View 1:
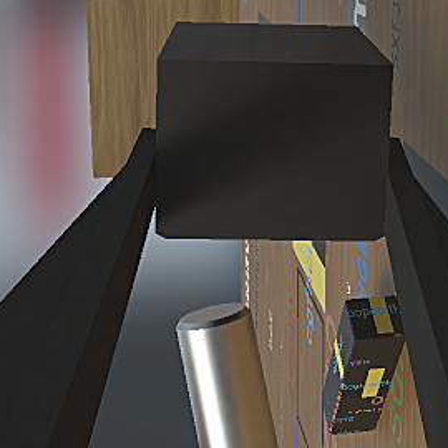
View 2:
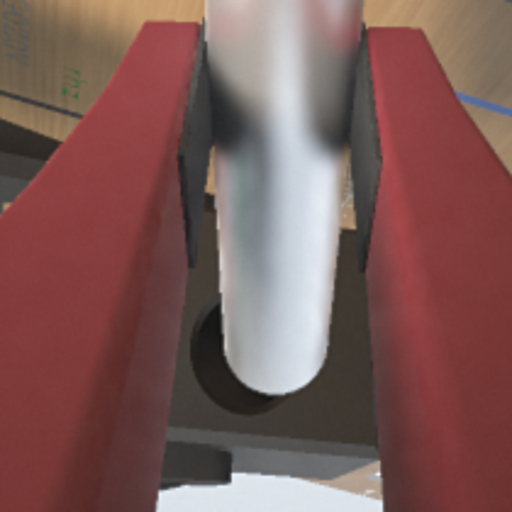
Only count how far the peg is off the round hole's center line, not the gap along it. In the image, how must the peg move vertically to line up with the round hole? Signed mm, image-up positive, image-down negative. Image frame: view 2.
+5 mm

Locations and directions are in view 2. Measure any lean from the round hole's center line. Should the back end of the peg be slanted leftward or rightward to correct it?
It should be slanted rightward.

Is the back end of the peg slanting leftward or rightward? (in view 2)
It slants leftward.

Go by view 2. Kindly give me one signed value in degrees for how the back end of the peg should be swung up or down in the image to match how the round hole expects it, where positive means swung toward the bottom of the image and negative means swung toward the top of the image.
+13°

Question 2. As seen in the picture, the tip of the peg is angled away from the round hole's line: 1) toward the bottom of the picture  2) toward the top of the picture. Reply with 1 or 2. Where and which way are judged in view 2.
1
